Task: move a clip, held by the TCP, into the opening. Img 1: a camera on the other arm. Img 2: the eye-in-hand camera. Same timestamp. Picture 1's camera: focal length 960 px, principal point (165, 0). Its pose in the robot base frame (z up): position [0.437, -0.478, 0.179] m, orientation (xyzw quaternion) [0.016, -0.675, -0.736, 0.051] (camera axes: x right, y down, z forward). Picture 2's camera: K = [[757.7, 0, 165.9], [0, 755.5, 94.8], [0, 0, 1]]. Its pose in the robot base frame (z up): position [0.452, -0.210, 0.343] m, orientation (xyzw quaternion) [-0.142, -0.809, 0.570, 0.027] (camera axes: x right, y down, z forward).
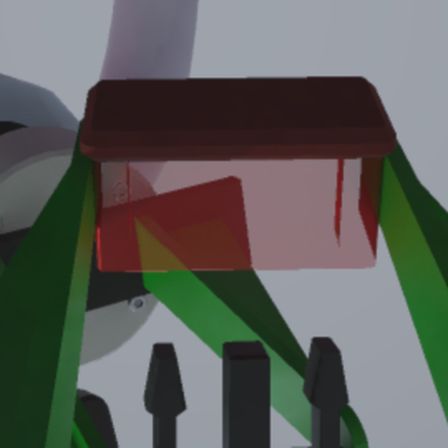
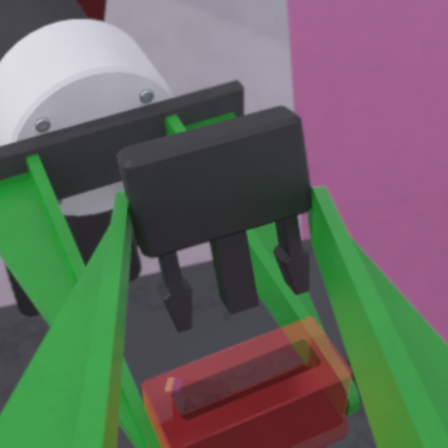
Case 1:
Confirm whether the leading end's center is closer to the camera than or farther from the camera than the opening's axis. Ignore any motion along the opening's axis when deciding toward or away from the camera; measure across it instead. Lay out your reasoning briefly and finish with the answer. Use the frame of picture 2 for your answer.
Picture 2: leading end at (239, 303), opening at (247, 378)
Picture 1: leading end at (246, 347), opening at (233, 238)
Let g be the gap along the axis, d the offset away from picture 2's camera, and s the offset to the right in picture 2
s ≈ -2.1 mm
In picture 2 it looks 14.3 mm out along the axis: 0.55 g + 0.84 d + 0.01 s = 14.3
In picture 1 it looks 16.5 mm out along the axis: 0.82 g + 0.49 d - 0.32 s = 16.5
Solving: g = 15.0 mm, d = 7.2 mm
Answer: Farther
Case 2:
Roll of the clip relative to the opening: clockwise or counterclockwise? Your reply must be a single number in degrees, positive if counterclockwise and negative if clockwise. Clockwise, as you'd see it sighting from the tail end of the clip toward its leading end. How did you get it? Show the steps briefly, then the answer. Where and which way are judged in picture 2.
Across its leading end, its midline runs from (173, 324) to (303, 283)
Matched to the opening, that would run from (176, 328) to (300, 279)
So it's rolled about 6° clockwise
Answer: -6
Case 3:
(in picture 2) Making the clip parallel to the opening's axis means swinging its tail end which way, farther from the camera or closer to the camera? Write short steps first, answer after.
If it were straight, the clip would be seen about 38° from end-on
It's seen about 56° from end-on
Its tail end leans 56 - 38 = 18° farther from the camera, so its leading end points closer to the camera
Answer: Closer
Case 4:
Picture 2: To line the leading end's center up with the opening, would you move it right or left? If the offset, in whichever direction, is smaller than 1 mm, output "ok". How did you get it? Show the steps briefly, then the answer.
Leading end at (239, 303), opening at (247, 378)
Gap along the axis ≈ 15.0 mm
Pushed straight in, it lands at (238, 347)
Its miss has a component of 10.0 px left
Scale that way ≈ 4.7 px/mm
Offset = 10.0 / 4.7 = 2.1 mm
Answer: Right
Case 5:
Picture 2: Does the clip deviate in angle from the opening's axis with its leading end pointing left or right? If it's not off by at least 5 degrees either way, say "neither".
Right
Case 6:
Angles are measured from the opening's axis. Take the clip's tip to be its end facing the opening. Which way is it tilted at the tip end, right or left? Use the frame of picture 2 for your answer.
right
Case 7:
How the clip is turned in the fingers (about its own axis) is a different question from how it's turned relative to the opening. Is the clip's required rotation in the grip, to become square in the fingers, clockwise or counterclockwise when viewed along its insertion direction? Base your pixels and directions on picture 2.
Clockwise
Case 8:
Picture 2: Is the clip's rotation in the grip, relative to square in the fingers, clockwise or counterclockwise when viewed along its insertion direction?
Counterclockwise
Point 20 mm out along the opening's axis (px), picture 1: (231, 340)
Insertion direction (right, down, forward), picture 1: [-0.02, -0.93, -0.37]
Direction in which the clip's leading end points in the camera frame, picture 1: [0.00, -1.00, -0.03]
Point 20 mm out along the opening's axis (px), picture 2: (249, 318)
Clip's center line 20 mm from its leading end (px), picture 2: (224, 218)
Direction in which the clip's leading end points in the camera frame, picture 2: [0.18, 0.93, 0.31]
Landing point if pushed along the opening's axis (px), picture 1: (247, 267)
